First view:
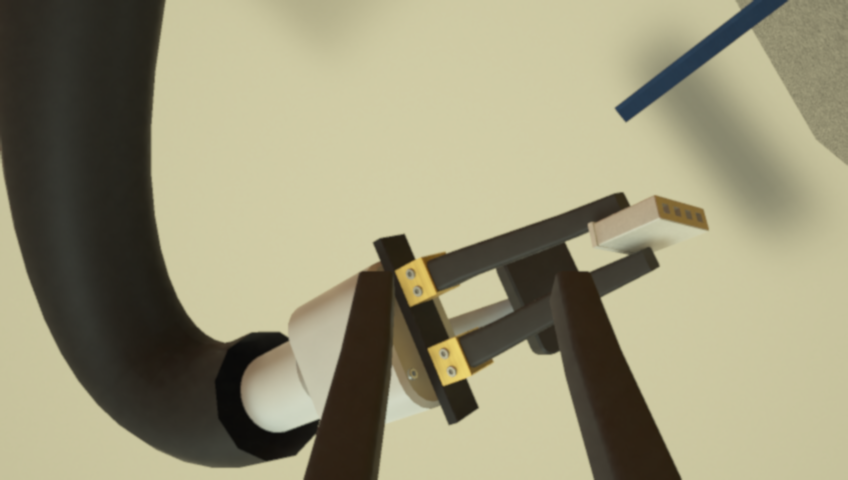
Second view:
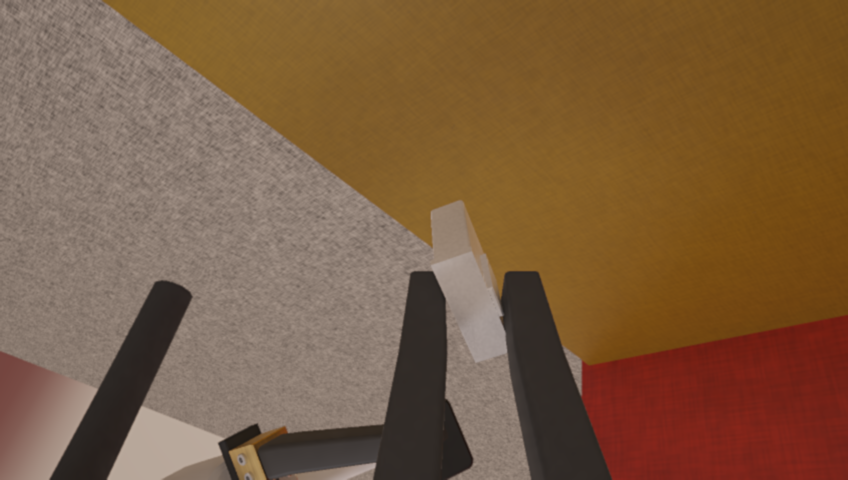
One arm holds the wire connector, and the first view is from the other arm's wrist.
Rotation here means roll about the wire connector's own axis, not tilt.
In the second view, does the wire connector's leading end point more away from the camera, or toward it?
Away

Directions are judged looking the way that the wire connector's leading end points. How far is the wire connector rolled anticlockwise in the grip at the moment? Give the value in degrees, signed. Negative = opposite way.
+21.6
